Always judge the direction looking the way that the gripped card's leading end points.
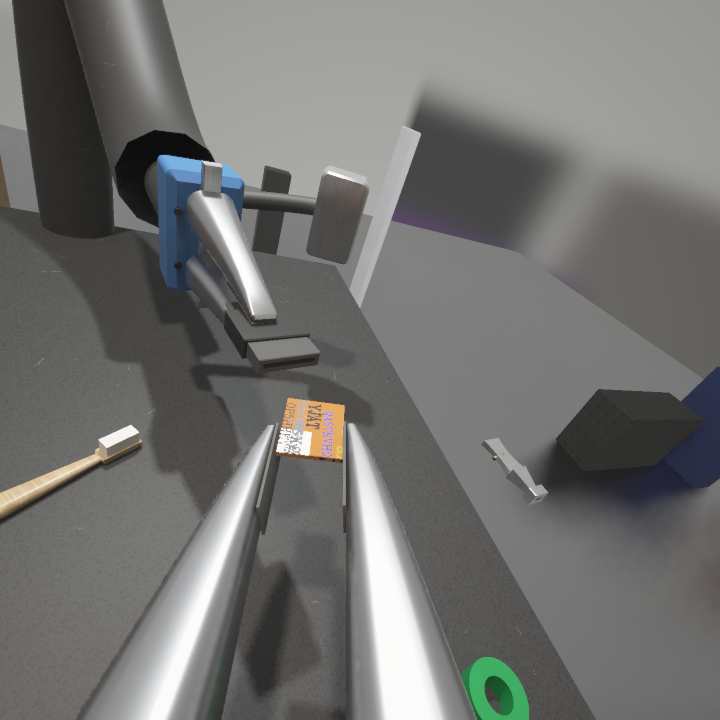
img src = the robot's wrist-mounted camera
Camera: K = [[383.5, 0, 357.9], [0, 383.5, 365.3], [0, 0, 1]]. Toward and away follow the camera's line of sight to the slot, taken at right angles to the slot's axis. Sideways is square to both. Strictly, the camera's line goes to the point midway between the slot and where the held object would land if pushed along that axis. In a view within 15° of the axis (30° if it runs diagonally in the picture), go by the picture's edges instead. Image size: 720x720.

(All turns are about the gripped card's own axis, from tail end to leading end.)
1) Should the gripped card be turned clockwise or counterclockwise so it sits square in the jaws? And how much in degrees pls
10° counterclockwise
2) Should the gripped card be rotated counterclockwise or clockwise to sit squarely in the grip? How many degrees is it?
10° counterclockwise
